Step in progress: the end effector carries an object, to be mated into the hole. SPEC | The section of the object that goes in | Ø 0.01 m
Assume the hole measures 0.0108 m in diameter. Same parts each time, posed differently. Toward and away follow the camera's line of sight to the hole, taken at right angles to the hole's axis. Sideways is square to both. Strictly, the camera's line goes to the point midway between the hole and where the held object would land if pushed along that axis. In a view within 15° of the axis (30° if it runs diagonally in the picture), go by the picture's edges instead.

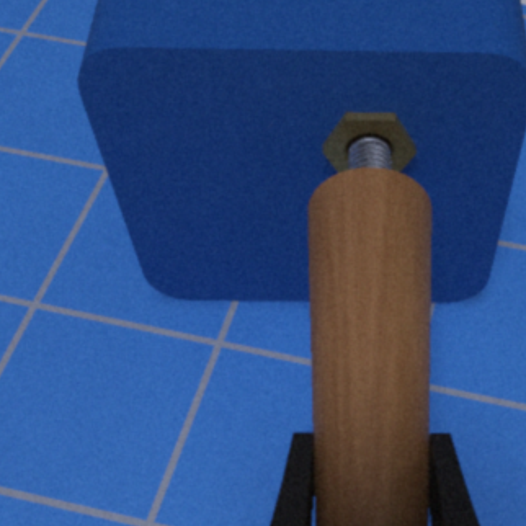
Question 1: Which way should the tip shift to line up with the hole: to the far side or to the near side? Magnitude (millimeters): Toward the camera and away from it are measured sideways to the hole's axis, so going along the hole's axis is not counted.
0.0 mm
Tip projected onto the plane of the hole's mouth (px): [369, 152]

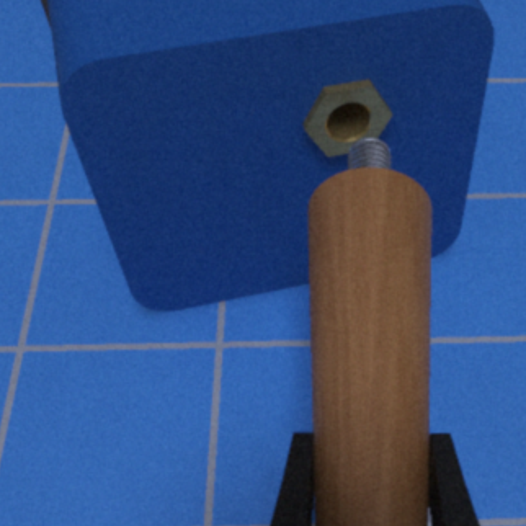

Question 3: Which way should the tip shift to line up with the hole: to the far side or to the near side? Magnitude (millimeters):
1.0 mm to the far side
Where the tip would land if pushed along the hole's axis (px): [355, 116]

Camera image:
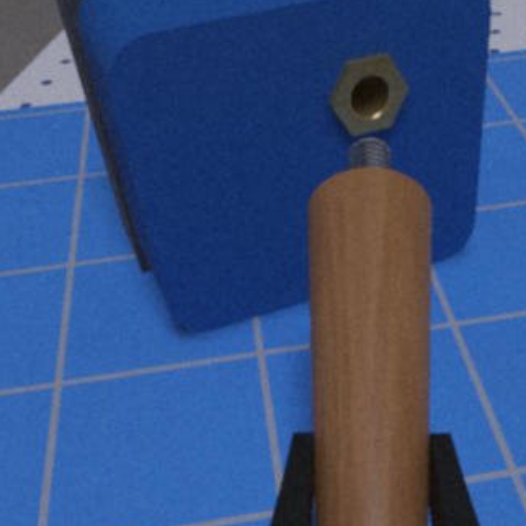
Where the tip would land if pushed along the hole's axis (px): [326, 106]

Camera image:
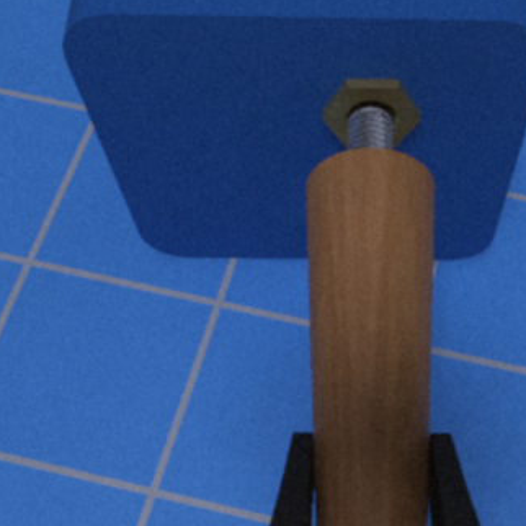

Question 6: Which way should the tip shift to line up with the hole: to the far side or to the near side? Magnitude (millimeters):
0.1 mm to the far side
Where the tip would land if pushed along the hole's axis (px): [370, 119]

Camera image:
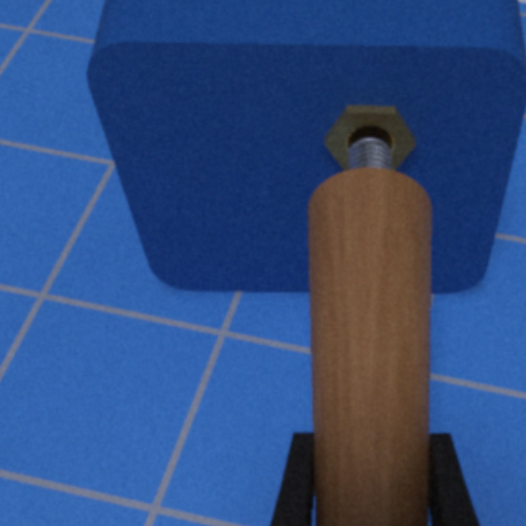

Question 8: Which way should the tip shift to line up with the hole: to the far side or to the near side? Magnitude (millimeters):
2.8 mm to the far side
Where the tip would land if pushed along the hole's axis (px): [369, 135]

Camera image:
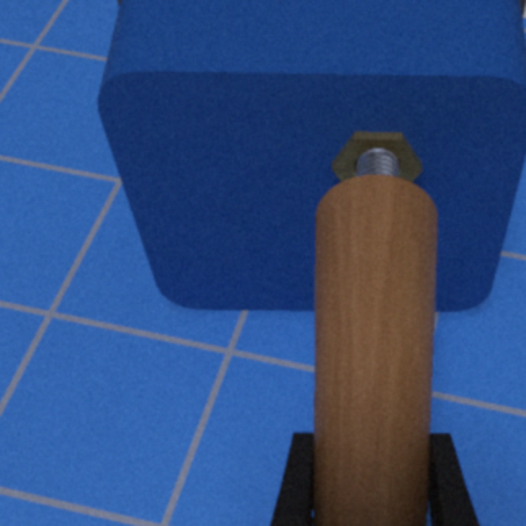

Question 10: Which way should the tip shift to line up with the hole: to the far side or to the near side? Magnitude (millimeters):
3.8 mm to the far side
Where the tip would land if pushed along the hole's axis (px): [377, 157]

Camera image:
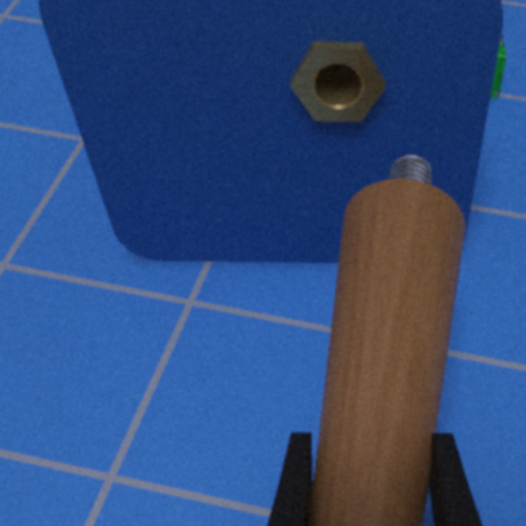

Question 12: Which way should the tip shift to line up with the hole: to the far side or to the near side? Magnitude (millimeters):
15.4 mm to the near side
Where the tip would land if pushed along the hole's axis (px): [409, 140]

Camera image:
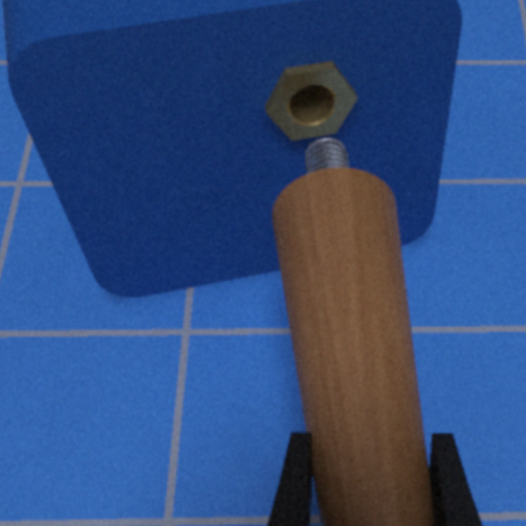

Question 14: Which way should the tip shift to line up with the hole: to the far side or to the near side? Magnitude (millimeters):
3.6 mm to the near side
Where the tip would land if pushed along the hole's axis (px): [314, 118]
